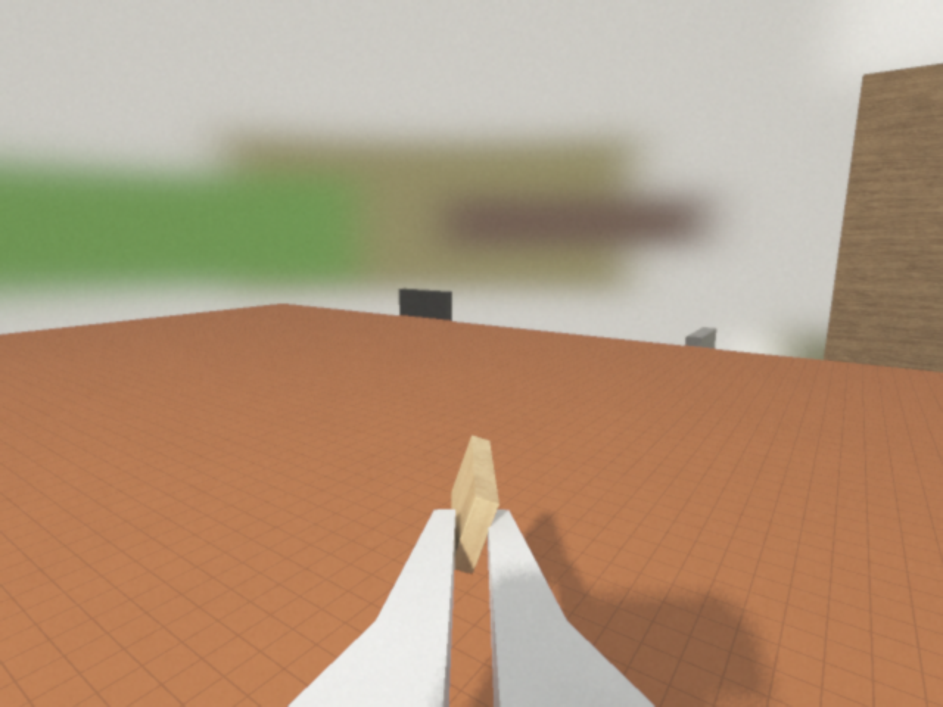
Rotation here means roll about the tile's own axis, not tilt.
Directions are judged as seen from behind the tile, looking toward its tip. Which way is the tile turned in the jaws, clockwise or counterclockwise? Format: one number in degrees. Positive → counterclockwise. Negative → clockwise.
-18.8

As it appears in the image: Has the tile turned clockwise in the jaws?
Yes

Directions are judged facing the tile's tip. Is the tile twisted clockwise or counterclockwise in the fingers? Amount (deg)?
18.8° counterclockwise

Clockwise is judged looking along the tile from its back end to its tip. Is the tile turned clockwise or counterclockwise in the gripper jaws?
Clockwise
